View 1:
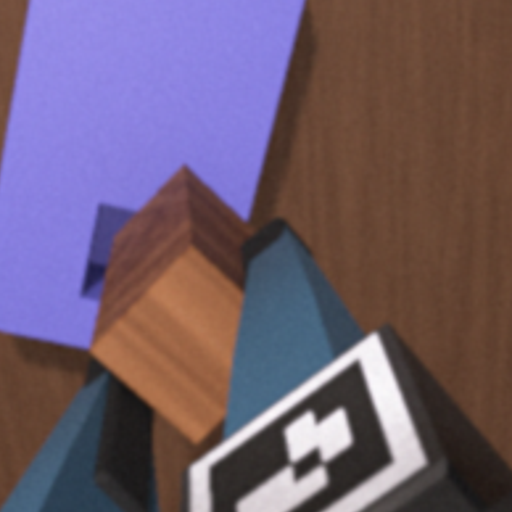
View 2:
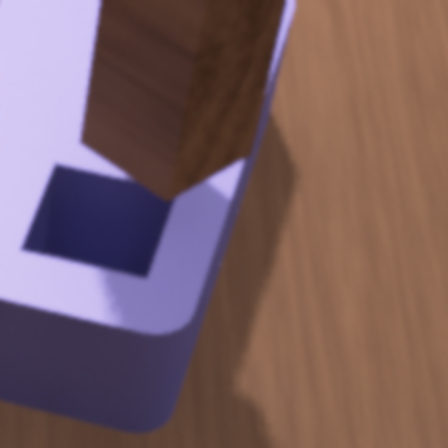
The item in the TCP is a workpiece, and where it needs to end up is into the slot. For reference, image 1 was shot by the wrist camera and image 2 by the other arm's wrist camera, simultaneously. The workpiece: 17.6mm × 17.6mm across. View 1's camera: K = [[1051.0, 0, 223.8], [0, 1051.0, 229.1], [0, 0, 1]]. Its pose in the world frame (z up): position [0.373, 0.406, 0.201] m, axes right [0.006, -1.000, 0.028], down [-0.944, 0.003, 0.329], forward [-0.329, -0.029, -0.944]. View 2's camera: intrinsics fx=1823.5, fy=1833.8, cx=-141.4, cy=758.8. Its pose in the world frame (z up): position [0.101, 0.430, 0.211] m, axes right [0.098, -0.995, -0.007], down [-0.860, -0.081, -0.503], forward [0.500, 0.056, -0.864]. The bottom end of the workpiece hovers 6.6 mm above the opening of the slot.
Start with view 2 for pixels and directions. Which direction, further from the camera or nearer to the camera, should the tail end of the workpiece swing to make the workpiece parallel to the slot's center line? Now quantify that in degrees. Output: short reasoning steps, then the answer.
If it were straight, the workpiece would be seen about 49° from end-on
It's seen about 56° from end-on
Its tail end leans 56 - 49 = 7° further from the camera, so its tip points nearer to the camera
Answer: nearer, 7°
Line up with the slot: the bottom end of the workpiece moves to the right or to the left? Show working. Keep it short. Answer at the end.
Tip at [165, 150], slot at [99, 220]
Gap along the axis ≈ 6.6 mm
Pushed straight in, it lands at [159, 186]
Its miss has a component of 53.2 px to the right
Scale that way ≈ 6.86 px/mm
Offset = 53.2 / 6.86 = 7.8 mm
Answer: left
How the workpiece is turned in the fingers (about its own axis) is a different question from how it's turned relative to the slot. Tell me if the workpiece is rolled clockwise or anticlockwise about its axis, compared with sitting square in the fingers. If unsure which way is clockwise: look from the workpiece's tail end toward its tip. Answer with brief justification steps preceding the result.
Across its tip, its midline runs from [121, 121] to [209, 179]
Square in the fingers, that would run from [127, 119] to [204, 182]
So it's rolled about 7° anticlockwise
Answer: anticlockwise
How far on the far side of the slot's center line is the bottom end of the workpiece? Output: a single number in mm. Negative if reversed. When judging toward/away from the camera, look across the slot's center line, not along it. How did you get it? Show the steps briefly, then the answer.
View 2: tip at [165, 150], slot at [99, 220]
View 1: tip at [185, 233], slot at [140, 261]
Let g be the gap along the axis, d the offset away from view 2's camera, and s the offset to the right in view 2
s ≈ 7.7 mm
In view 2 it looks 10.5 mm out along the axis: 0.73 g + 0.68 d - 0.01 s = 10.5
In view 1 it looks -5.9 mm out along the axis: 0.36 g - 0.93 d - 0.05 s = -5.9
Solving: g = 6.6 mm, d = 8.5 mm
Answer: 8.5
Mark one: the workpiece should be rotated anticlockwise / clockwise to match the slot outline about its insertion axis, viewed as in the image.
anticlockwise
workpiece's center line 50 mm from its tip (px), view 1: [192, 319]
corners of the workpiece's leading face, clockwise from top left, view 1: [184, 162], [256, 231], [187, 301], [114, 235]
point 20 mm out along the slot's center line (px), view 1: [134, 305]
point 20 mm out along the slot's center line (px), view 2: [115, 108]
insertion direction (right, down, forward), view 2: [0.01, 0.50, 0.86]
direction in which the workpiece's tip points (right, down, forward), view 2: [-0.03, 0.60, 0.80]
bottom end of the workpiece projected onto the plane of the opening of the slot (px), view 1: [186, 221]
